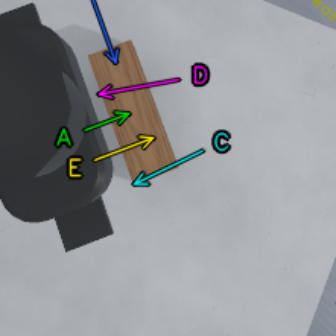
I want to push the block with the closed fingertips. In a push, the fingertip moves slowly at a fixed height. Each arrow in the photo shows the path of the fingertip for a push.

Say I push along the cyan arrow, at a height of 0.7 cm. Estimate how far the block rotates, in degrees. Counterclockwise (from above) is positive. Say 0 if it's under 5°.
-37
